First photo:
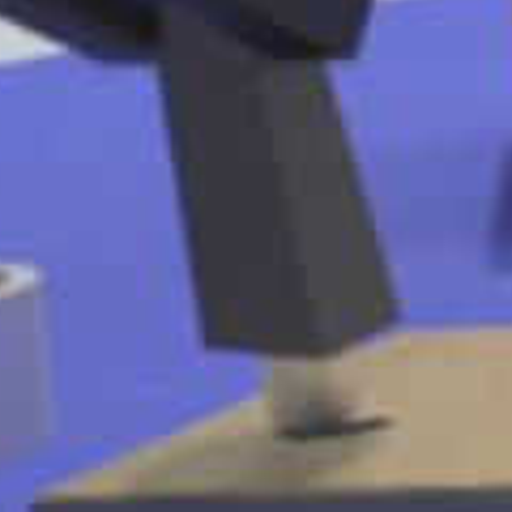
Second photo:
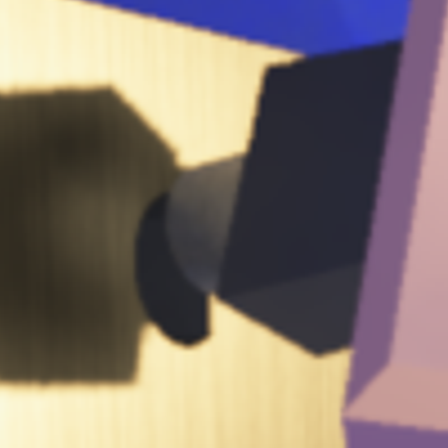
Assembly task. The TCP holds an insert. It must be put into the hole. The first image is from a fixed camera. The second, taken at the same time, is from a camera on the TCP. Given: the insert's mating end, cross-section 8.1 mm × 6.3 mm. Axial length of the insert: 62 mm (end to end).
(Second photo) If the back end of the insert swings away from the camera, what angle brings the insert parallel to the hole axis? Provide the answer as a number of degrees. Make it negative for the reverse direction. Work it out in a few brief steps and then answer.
Tip at (214, 230)
10 mm back along its center line: (337, 201)
If it were straight, that would be at (358, 213)
The difference has a component of 16.5 px towards the camera
At about 9.49 px/mm, that's 16.5 / 9.49 = 1.7 mm
Its back end leans asin(1.7 / 10) = 10° that way, so its tip points away from the camera
Answer: 10

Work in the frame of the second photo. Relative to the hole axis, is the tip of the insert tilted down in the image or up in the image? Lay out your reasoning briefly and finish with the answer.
Tip at (214, 230)
10 mm back along its center line: (337, 201)
If it were straight, that would be at (358, 213)
The difference has a component of 14.0 px up in the image
At about 17.84 px/mm, that's 14.0 / 17.84 = 0.8 mm
Its back end leans asin(0.8 / 10) = 5° that way, so its tip points down in the image
Answer: down

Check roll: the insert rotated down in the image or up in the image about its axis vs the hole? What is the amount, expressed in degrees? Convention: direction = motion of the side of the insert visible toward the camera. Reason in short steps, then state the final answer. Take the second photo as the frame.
Across its tip, its midline runs from (202, 289) to (226, 172)
Matched to the hole, that would run from (220, 295) to (209, 166)
So it's rolled about 22° up in the image
Answer: up, 22°

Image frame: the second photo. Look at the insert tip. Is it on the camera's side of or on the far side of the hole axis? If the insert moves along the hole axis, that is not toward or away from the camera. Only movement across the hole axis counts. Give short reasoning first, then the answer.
The second photo: tip at (214, 230), hole at (182, 270)
The first photo: tip at (320, 411), hole at (335, 427)
Let g be the gap along the axis, d the offset away from the second photo's camera, and s the offset downward in the second photo
s ≈ -2.1 mm
In the second photo it looks 2.2 mm out along the axis: 0.81 g + 0.59 d = 2.2
In the first photo it looks 1.4 mm out along the axis: 0.98 g + 0.17 d - 0.06 s = 1.4
Solving: g = 0.9 mm, d = 2.6 mm
Answer: far side

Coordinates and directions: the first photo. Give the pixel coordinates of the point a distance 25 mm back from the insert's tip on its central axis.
(249, 106)

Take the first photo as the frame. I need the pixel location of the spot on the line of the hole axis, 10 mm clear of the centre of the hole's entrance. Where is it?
(323, 297)

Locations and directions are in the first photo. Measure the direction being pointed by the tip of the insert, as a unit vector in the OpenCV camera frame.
[0.22, 0.97, 0.07]

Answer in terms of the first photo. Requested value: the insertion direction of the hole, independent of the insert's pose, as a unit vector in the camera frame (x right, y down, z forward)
[0.10, 0.99, -0.09]

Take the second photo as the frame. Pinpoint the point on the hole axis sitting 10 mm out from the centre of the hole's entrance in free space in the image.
(325, 254)

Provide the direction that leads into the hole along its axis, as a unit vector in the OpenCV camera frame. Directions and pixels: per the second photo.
[-0.88, 0.04, 0.48]

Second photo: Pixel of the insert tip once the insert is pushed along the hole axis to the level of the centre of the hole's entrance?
(202, 232)

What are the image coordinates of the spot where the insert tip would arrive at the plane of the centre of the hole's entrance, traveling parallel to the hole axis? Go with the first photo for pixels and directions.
(321, 422)

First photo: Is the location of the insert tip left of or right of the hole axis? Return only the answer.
left

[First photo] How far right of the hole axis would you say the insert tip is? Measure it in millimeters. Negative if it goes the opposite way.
-1.1
